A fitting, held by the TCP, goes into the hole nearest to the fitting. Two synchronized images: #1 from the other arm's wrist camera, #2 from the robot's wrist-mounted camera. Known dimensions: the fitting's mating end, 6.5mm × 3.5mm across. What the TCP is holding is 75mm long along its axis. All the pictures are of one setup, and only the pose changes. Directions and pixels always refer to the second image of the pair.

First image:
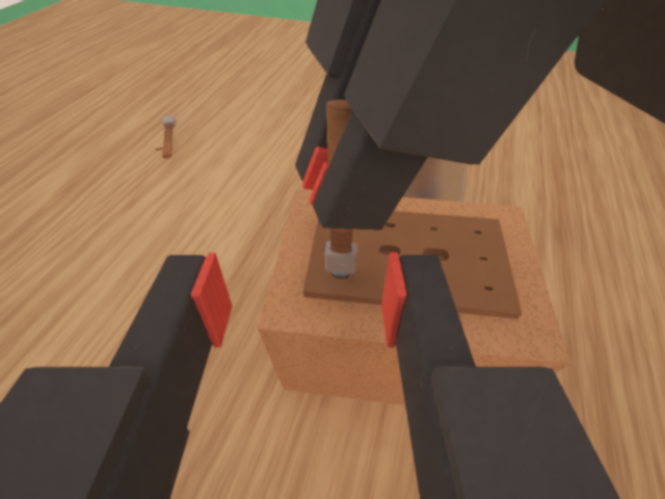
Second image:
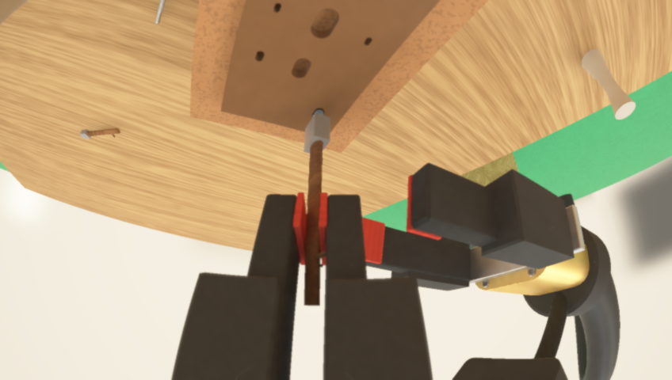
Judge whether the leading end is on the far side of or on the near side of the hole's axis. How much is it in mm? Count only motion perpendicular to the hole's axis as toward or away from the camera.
0 mm
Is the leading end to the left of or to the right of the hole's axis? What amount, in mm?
0 mm
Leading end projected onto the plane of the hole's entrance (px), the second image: (318, 113)
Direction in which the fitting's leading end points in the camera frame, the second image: [0.00, -0.90, 0.43]

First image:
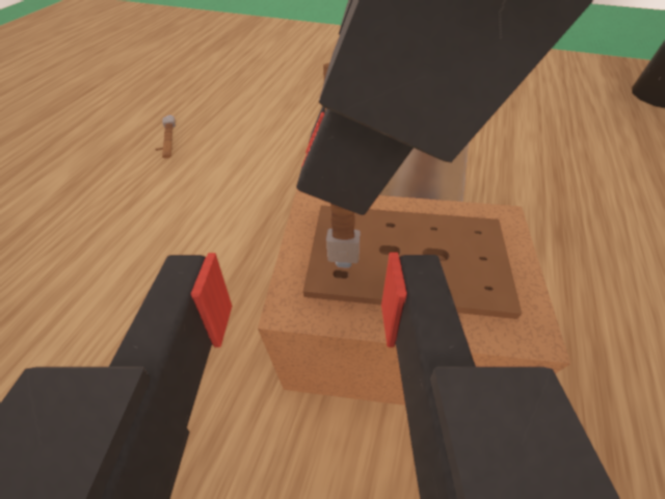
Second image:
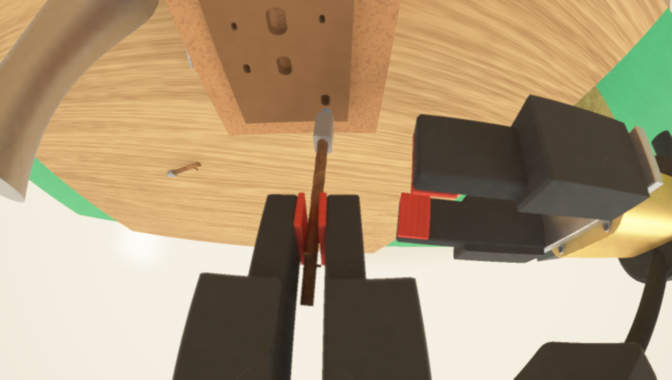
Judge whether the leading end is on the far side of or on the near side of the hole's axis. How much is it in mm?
Near side, 1 mm
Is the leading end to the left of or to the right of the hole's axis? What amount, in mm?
Right, 1 mm
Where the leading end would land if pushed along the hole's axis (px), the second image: (327, 98)
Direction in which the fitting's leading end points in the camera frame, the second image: [0.07, -0.92, 0.39]
